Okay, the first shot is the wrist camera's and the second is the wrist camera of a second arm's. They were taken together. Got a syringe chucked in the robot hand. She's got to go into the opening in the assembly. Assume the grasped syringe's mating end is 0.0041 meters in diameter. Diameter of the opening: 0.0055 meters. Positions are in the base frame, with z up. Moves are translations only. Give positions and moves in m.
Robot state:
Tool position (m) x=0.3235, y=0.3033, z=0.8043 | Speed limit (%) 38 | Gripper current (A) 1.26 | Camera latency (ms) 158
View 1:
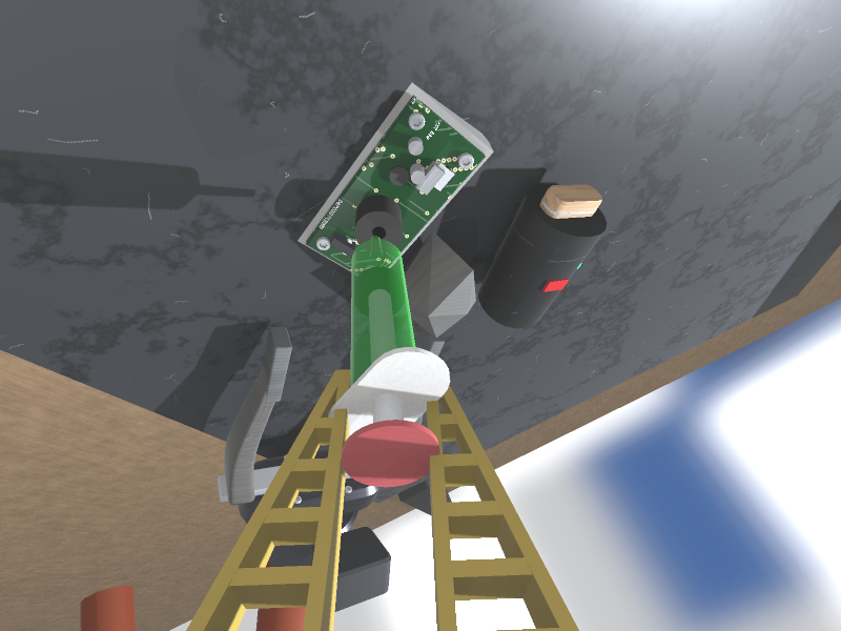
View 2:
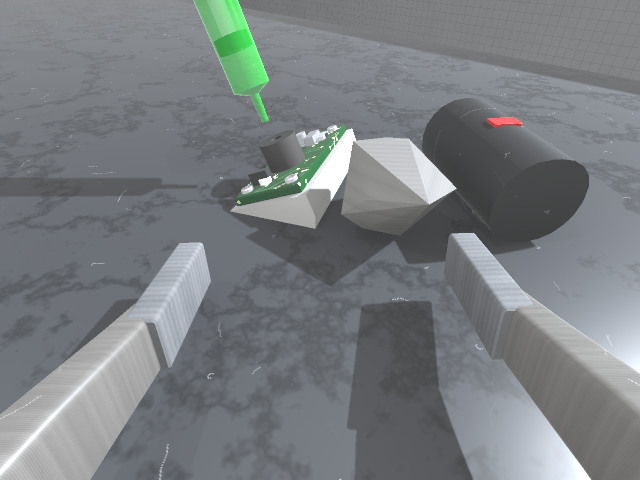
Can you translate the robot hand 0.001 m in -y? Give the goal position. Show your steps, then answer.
Now at x=0.3235, y=0.3033, z=0.8043
Move by x=0.0000, y=-0.0010, z=0.0000
x: 0.3235 + 0.0000 = 0.3235
y: 0.3033 - 0.0010 = 0.3023
z: 0.8043 + 0.0000 = 0.8043
Answer: x=0.3235, y=0.3023, z=0.8043
